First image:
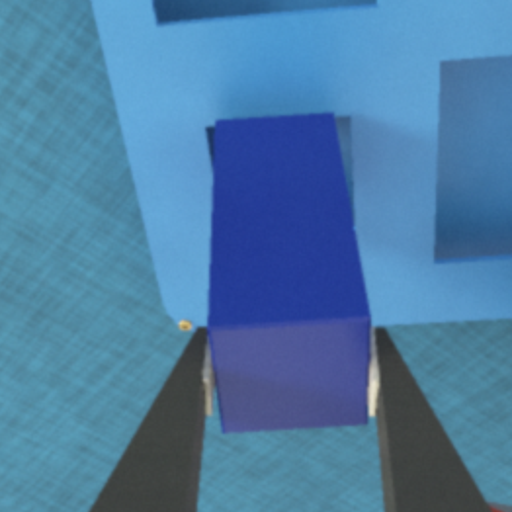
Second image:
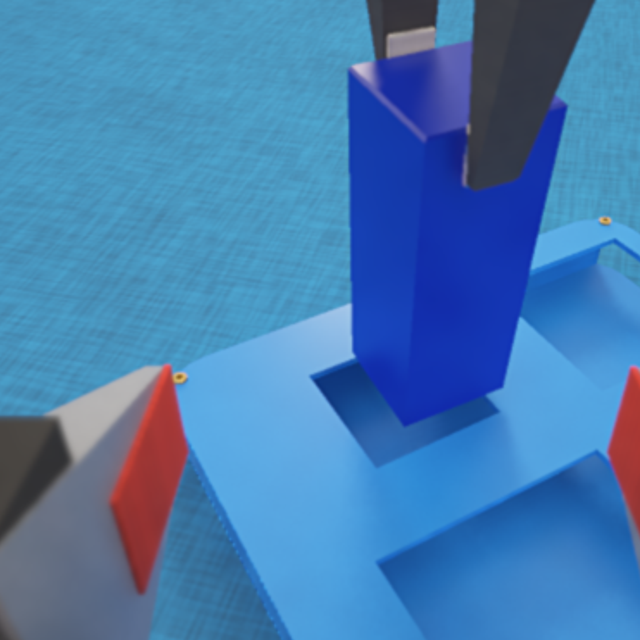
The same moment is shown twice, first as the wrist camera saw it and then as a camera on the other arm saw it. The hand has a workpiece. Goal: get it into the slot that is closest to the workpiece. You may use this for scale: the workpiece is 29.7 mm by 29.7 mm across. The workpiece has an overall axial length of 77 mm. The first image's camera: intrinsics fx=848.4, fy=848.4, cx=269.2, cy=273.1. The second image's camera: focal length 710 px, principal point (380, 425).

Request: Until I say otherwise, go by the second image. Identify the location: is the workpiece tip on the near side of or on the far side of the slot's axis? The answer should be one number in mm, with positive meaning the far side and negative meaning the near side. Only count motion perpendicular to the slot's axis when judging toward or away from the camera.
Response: +5.1

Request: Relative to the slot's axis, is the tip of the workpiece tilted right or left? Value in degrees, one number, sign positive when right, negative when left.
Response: -2

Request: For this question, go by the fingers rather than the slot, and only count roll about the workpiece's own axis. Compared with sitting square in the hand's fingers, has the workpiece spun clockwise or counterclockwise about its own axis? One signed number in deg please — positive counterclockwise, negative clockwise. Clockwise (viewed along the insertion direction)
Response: +2

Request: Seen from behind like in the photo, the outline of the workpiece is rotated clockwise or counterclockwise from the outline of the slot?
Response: clockwise

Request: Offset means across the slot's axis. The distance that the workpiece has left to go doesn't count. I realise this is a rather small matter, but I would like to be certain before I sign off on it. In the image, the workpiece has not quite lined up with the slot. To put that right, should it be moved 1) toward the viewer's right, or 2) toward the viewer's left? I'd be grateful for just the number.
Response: 2

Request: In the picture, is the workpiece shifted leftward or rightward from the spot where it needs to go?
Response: It's shifted rightward.

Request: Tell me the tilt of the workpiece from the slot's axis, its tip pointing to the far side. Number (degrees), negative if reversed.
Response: +3

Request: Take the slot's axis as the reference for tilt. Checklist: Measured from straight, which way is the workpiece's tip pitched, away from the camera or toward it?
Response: The tip is pitched 3° away from the camera.

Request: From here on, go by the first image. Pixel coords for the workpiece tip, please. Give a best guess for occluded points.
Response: (277, 165)

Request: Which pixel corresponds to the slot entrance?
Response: (283, 182)

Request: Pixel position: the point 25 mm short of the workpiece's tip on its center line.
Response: (281, 221)

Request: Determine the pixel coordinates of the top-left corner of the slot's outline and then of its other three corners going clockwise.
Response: (204, 126), (350, 115), (355, 233), (223, 241)

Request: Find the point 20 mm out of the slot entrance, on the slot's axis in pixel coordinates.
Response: (282, 226)

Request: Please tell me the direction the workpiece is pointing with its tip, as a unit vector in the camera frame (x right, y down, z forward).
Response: [-0.03, -0.64, 0.77]

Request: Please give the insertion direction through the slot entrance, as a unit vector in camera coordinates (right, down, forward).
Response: [0.02, -0.64, 0.77]

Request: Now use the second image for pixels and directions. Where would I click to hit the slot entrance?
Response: (402, 393)

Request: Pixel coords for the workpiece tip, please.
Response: (425, 371)

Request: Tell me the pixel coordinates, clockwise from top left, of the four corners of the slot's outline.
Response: (308, 375), (424, 330), (501, 411), (376, 468)

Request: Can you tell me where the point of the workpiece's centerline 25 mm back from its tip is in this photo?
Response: (433, 299)

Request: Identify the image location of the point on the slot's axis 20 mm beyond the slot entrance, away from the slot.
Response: (403, 336)

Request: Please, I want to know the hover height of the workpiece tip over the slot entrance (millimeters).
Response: 3.6

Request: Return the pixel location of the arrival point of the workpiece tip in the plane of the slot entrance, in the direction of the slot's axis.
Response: (425, 380)

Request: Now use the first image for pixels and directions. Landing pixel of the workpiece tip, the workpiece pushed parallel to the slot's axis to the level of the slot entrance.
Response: (277, 157)
